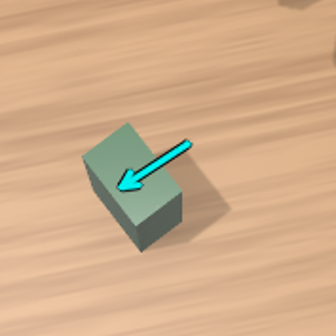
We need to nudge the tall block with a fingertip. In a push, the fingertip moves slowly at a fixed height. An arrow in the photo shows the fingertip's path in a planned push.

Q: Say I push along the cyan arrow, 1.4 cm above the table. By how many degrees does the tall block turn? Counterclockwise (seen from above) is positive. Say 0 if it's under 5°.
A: 39

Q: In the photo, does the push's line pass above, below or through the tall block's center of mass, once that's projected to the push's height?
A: Above it

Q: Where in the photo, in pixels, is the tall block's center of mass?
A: (134, 190)

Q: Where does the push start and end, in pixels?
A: From (187, 144) to (121, 187)
